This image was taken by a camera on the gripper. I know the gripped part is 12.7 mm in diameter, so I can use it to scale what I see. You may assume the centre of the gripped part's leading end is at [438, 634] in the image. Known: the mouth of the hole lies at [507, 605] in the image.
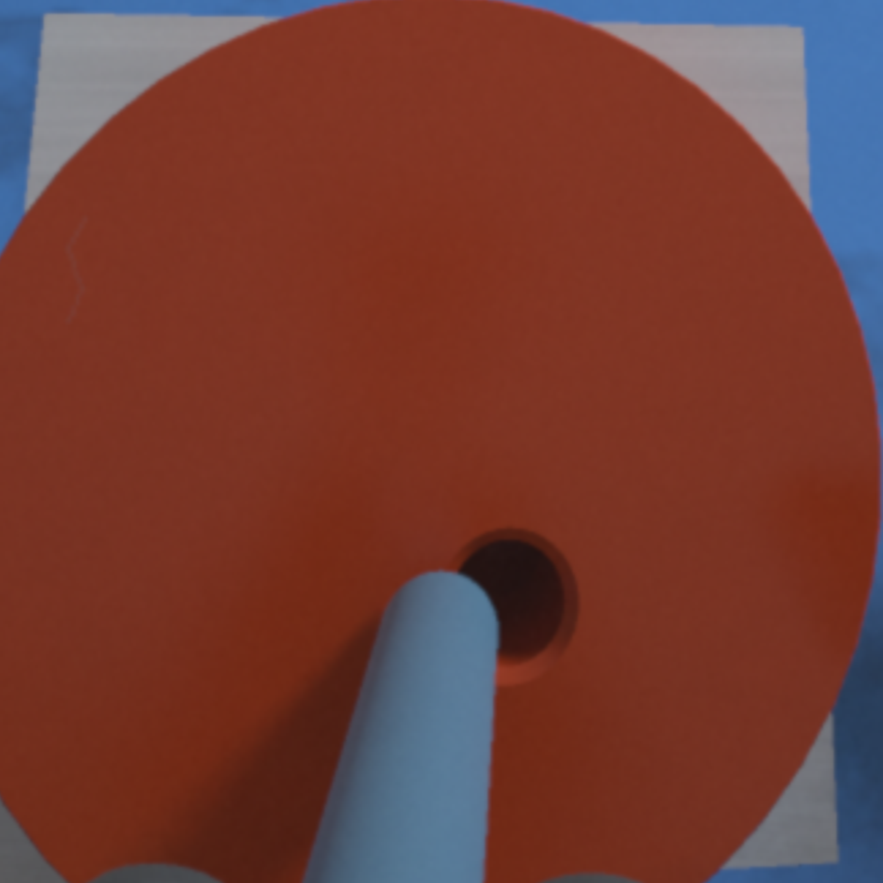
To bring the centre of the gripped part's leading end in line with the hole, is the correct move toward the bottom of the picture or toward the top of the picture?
Up

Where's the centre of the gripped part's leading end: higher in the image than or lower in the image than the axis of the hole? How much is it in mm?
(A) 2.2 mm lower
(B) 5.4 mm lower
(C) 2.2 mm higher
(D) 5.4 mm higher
A

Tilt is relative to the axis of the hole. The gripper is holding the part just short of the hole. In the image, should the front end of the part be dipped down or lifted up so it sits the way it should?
down

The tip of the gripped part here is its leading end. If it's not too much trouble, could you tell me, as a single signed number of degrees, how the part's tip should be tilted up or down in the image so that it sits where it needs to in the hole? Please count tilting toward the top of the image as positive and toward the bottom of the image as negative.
-4°
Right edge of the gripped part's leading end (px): [497, 633]
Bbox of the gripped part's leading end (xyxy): [380, 572, 496, 697]
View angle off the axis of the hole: 14°

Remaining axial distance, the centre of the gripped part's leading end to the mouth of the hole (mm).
Unclear when looking along the axis: probably 0 to 10 mm. A look from the side would help.
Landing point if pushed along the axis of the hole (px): [438, 629]
